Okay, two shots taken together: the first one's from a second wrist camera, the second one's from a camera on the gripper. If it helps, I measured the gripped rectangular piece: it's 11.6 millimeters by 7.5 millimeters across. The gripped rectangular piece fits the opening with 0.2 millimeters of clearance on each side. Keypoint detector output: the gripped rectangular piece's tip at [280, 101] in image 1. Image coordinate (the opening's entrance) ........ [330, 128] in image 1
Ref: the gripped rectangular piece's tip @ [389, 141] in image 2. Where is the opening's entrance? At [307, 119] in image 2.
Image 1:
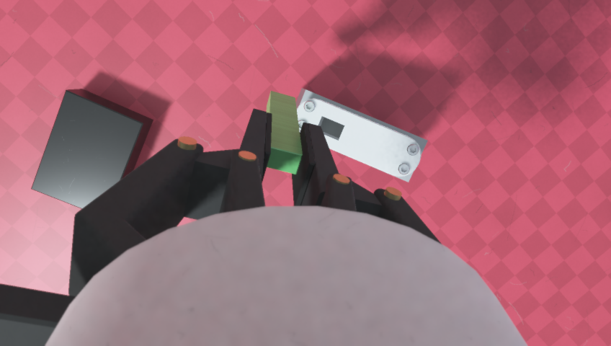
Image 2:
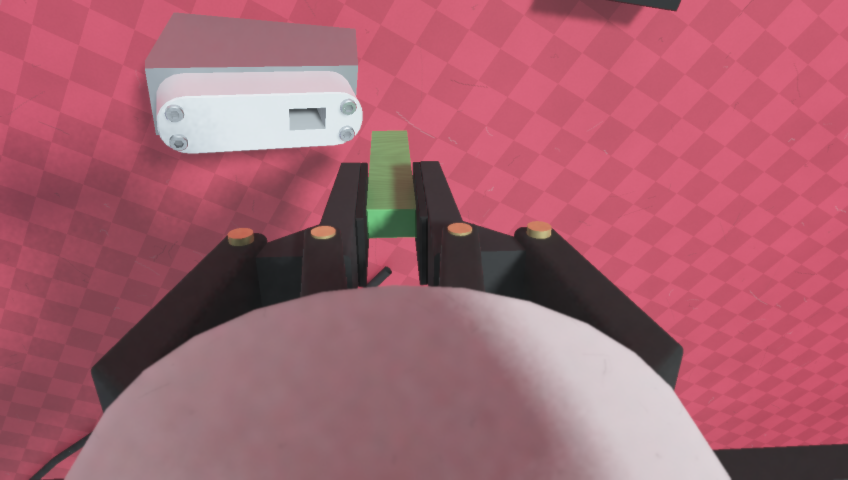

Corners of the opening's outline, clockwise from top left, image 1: [321, 116], [344, 125], [338, 140], [315, 131]
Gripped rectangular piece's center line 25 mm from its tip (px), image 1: [281, 119]
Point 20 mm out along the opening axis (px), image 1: [326, 129]
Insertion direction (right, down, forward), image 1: [0.14, -0.14, 0.98]
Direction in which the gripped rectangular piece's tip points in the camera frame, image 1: [-0.06, -0.45, 0.89]
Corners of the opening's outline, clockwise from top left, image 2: [289, 108], [326, 107], [325, 128], [289, 130]
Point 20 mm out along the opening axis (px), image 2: [320, 150]
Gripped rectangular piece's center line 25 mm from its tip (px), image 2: [390, 166]
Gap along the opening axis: 11.5 mm
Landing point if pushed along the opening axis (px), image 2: [380, 124]
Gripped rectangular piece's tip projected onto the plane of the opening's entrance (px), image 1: [285, 102]

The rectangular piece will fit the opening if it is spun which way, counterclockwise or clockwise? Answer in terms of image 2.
clockwise

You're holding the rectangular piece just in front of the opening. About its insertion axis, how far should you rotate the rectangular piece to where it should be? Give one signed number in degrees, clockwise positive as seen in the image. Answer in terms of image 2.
+4.9°

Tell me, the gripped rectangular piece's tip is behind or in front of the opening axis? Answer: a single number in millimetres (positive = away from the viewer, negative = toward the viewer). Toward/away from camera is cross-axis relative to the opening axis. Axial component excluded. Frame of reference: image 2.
13.8

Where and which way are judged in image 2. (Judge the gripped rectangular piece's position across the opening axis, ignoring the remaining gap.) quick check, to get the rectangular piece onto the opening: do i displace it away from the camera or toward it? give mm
toward the camera, 13.8 mm

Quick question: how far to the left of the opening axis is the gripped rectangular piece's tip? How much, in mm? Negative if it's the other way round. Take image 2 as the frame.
-21.5

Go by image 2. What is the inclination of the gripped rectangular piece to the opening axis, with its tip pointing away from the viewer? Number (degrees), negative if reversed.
19.5

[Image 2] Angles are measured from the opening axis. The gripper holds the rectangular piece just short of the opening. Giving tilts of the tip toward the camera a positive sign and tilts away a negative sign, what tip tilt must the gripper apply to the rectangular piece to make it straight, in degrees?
+19.5°

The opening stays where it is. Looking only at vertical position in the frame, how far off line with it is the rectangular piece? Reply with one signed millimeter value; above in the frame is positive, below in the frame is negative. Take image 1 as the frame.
+12.7 mm

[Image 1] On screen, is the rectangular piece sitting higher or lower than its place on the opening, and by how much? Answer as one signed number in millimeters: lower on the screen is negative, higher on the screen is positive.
+12.7 mm

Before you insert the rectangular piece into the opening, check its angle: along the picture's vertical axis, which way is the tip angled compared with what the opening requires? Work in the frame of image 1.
Up

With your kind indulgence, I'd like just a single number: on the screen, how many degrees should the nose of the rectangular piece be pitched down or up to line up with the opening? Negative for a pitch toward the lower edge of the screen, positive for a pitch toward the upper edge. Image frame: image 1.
-18.6°
